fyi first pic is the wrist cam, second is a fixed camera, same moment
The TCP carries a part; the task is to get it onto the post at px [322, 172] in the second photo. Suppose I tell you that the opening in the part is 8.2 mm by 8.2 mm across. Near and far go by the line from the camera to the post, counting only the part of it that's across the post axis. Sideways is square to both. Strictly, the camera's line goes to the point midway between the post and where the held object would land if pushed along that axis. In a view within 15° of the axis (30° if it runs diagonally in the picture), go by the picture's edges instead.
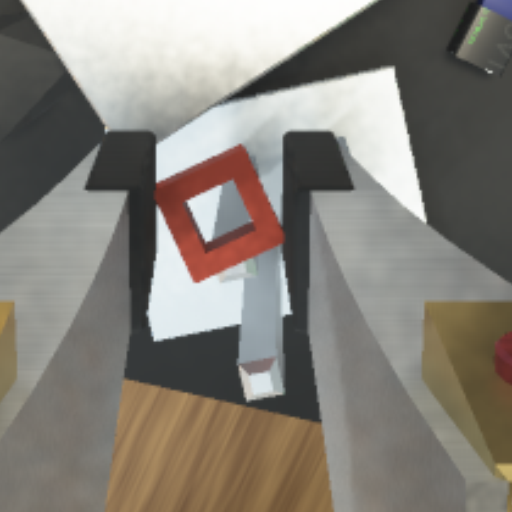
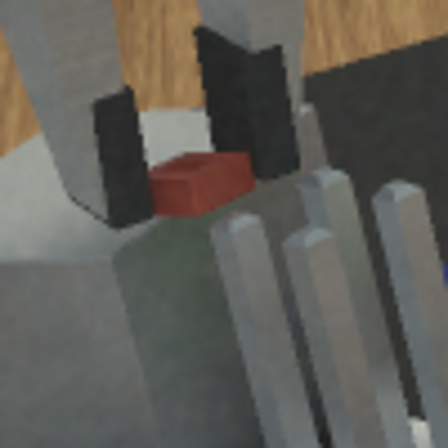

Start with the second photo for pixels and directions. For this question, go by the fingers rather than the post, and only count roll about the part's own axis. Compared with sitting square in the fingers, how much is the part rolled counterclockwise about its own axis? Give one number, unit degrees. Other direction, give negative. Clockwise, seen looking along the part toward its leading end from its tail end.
25

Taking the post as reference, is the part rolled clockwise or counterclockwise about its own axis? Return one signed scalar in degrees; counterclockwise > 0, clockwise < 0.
12

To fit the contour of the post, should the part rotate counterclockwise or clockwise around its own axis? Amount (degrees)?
Clockwise, 12 degrees

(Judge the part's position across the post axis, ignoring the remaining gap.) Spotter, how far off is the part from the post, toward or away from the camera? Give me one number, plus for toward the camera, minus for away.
+3.1 mm

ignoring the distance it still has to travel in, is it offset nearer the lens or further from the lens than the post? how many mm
nearer the lens, 3.1 mm
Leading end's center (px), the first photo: (218, 207)
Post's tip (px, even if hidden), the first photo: (357, 238)
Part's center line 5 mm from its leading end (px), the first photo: (219, 213)
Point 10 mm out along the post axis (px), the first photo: (363, 260)
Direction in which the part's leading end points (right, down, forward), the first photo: [-0.01, 0.01, 1.00]
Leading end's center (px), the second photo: (195, 203)
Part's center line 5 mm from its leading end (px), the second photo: (189, 175)
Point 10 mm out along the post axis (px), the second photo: (309, 119)
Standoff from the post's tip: 1.1 mm
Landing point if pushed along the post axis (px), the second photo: (197, 209)
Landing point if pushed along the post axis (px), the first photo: (219, 205)

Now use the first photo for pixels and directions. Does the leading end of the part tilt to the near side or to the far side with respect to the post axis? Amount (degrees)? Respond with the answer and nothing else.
Far side, 5 degrees

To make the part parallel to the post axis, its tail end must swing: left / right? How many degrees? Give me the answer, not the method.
Left, 4 degrees

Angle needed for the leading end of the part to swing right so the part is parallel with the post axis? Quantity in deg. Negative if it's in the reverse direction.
4
